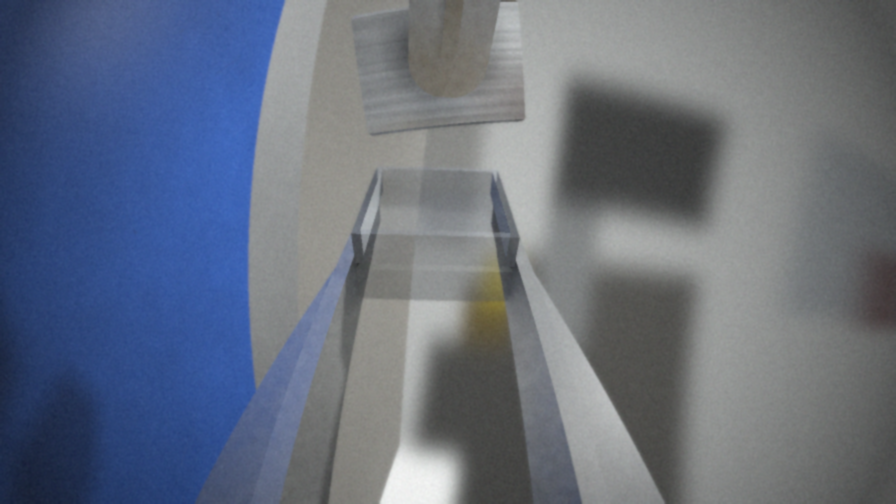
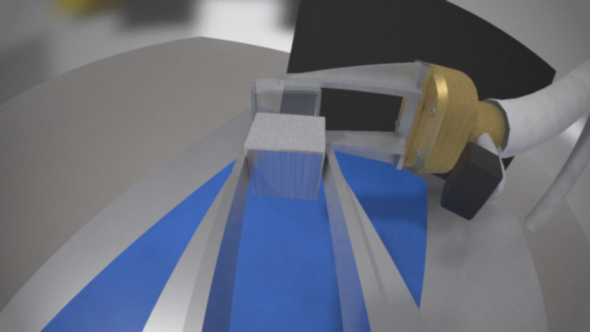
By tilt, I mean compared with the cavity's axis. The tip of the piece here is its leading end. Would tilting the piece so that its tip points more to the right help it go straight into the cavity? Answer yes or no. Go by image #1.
no
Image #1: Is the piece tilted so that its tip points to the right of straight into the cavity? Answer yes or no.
yes
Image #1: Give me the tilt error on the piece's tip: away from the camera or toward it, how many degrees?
Toward the camera, 6°
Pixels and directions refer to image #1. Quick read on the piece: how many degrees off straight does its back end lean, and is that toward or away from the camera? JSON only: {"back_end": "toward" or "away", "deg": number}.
{"back_end": "away", "deg": 6}
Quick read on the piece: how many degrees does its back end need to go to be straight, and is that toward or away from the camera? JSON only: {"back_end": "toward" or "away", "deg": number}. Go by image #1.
{"back_end": "toward", "deg": 6}
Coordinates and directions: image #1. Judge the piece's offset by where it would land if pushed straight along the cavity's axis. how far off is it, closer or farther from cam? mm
closer, 3 mm
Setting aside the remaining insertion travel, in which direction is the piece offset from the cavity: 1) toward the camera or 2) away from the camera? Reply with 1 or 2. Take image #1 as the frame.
1
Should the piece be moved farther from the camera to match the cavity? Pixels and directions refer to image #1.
Yes
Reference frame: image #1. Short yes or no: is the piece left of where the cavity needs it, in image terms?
No
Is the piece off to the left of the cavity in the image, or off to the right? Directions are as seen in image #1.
It's off to the right.
